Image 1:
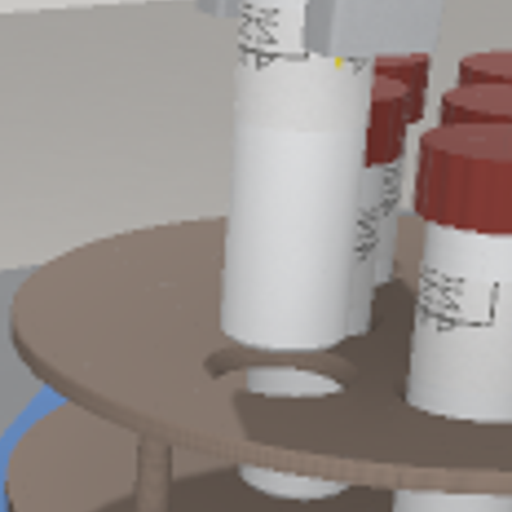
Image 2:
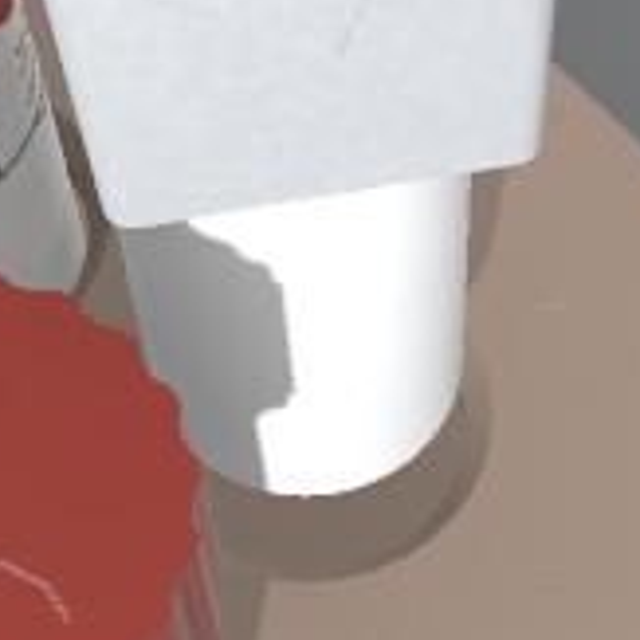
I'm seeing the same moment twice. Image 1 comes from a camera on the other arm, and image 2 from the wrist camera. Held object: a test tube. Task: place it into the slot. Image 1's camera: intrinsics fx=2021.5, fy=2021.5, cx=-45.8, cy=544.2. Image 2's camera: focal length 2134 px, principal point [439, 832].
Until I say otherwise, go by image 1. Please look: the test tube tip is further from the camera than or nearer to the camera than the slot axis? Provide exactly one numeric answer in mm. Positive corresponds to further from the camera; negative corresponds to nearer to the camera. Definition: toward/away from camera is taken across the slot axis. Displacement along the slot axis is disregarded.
-0.4

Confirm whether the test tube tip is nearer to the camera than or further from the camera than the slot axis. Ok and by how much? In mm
nearer, 0.4 mm

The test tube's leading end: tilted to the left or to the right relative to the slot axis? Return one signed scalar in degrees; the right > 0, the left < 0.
0

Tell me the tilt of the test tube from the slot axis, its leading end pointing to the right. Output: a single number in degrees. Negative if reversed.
0

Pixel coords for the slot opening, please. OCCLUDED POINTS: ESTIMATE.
[280, 368]

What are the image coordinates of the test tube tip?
[283, 334]

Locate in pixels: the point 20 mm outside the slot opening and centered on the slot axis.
[292, 235]

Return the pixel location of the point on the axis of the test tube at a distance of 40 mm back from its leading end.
[306, 54]

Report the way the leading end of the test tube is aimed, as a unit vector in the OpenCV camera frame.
[-0.01, 0.91, 0.42]

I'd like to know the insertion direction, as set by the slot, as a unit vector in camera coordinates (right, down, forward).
[-0.02, 0.91, 0.42]

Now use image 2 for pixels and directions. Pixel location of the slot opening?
[308, 413]

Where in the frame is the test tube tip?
[307, 363]

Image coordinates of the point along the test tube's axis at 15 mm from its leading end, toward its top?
[293, 214]

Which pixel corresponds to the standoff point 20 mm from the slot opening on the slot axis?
[287, 225]

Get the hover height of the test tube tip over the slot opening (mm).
5.4 mm

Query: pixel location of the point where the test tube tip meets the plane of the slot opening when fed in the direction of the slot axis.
[312, 408]

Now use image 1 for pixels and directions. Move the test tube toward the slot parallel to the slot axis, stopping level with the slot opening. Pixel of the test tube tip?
[280, 369]
